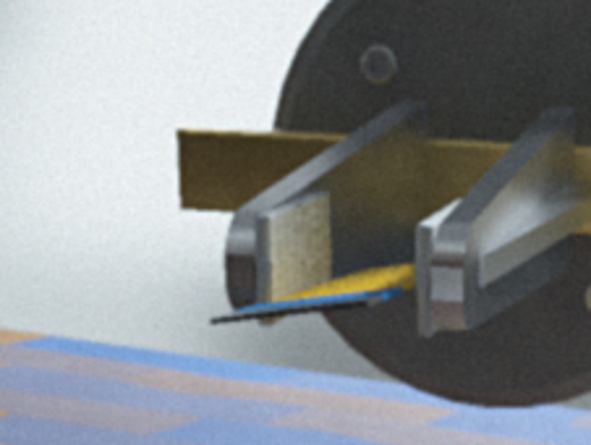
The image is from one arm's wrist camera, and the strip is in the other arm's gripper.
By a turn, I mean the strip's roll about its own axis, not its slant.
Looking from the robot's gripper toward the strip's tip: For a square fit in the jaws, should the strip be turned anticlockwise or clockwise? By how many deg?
10° anticlockwise

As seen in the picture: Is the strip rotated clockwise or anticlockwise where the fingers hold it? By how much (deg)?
10° anticlockwise

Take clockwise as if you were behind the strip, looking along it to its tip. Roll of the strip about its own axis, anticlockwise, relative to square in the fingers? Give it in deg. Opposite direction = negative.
-10

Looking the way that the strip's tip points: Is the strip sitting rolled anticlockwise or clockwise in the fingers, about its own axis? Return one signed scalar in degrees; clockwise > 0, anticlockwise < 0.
10

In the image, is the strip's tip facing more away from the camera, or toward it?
toward
